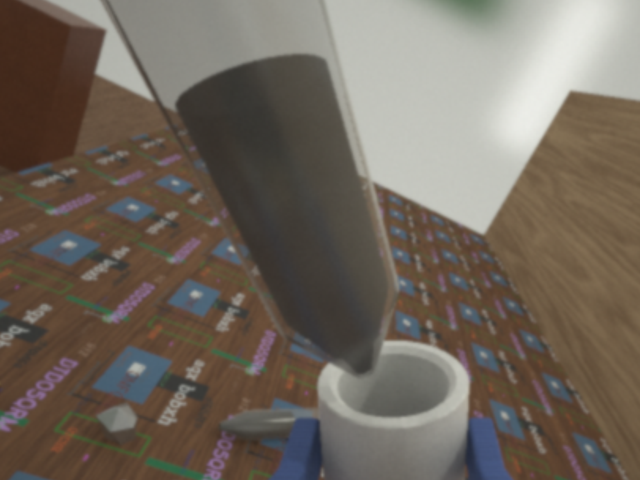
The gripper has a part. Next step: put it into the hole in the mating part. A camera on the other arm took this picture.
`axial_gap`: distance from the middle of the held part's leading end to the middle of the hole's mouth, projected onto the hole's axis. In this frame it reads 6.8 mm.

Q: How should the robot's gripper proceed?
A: Tilt the part's back end 12° to the right and 21° away from the viewer, pivoting on its tip. Move the part 7.4 mm to the right and 5.5 mm away from the viewer. Then slide it straight in.
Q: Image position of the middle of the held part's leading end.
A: (363, 366)
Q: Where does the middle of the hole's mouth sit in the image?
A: (393, 376)
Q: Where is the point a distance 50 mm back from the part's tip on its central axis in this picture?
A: (293, 187)
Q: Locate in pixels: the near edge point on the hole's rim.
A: (396, 412)
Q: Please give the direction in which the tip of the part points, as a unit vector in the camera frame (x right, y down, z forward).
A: [0.17, 0.76, 0.62]
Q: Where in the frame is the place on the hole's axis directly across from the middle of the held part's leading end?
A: (393, 353)
